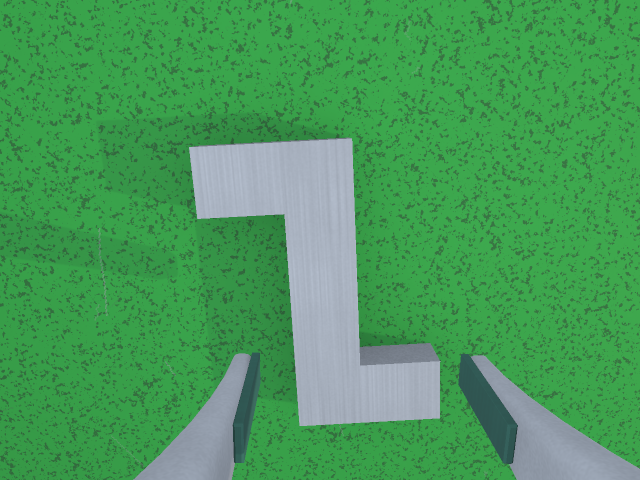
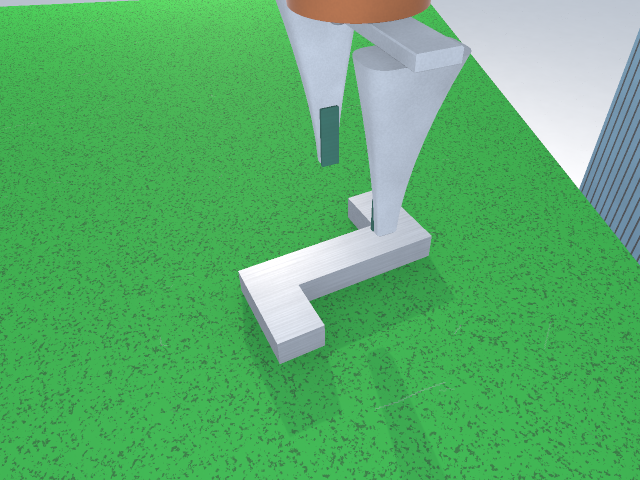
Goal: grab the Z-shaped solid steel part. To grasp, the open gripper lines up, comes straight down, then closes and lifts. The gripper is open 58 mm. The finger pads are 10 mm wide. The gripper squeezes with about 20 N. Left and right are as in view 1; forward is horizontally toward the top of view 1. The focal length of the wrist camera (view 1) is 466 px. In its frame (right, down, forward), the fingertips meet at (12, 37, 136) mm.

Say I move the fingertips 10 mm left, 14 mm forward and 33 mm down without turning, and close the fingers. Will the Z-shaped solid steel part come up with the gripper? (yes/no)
yes

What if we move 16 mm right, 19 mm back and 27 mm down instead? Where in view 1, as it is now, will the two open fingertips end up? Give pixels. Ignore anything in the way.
(315, 376) and (476, 377)

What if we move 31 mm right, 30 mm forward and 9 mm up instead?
(374, 279) and (597, 281)

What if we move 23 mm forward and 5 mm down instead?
(259, 286) and (459, 288)

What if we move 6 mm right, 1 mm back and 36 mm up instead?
(271, 454) and (539, 455)

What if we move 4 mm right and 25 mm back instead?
(277, 441) and (468, 441)
